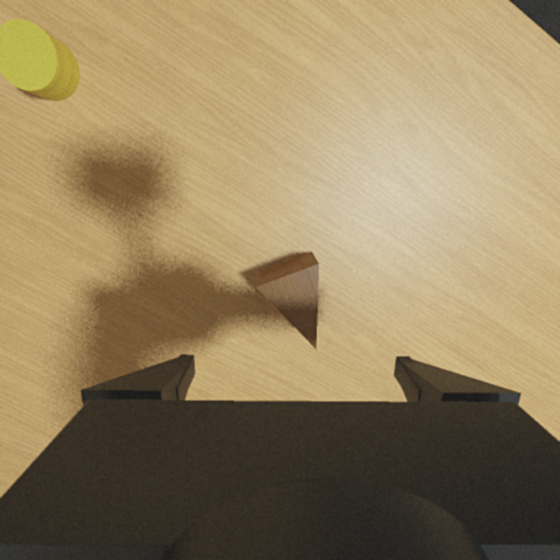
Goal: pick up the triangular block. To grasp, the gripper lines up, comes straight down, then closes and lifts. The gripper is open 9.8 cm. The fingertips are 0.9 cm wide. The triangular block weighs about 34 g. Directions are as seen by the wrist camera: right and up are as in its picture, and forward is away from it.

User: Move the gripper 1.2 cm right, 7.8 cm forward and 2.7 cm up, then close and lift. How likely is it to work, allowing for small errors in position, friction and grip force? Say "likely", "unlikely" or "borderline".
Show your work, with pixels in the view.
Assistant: Open fingertips: [239, 299] and [373, 300]
Their height above the table: 2.5 cm
Way in: clear.
The fingers overlap it by 1.9 cm from their tips.
Width at the pads: 2.8 cm
Once gripped, the pads press on it about 20° from head-on.
Weight: about 34 g
Center of mass: [295, 291], 0.5 cm horizontally from the middle of where it's gripped
The pads can hold that.
Answer: likely

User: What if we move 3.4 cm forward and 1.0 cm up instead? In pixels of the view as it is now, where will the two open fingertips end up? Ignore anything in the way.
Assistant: [210, 333] and [374, 334]

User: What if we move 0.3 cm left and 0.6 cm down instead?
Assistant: [189, 376] and [388, 378]

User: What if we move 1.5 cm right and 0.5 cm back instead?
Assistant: [223, 367] and [428, 368]

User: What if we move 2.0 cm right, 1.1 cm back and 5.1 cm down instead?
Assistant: [232, 481] and [445, 482]

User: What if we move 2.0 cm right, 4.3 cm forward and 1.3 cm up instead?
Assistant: [245, 325] and [402, 326]

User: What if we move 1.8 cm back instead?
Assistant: [184, 375] and [408, 376]
